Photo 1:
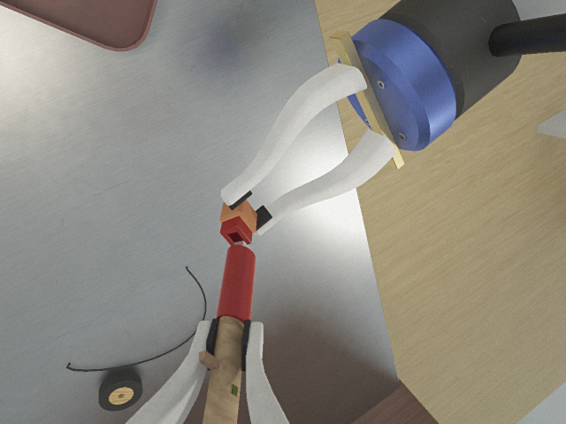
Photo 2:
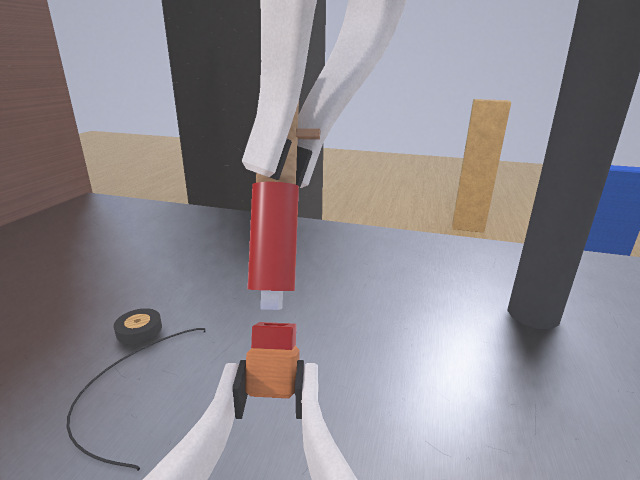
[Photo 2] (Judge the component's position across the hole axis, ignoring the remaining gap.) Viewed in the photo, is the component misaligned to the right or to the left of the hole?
Left
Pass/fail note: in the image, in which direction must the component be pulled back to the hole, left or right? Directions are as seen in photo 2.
Right
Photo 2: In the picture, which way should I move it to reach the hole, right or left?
right
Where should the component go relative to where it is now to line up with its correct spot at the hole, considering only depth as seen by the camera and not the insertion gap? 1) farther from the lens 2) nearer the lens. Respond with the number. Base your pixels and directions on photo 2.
1
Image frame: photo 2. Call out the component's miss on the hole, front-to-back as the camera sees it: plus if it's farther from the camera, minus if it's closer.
-3.9 mm
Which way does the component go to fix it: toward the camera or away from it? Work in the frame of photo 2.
Away from the camera, 3.9 mm.
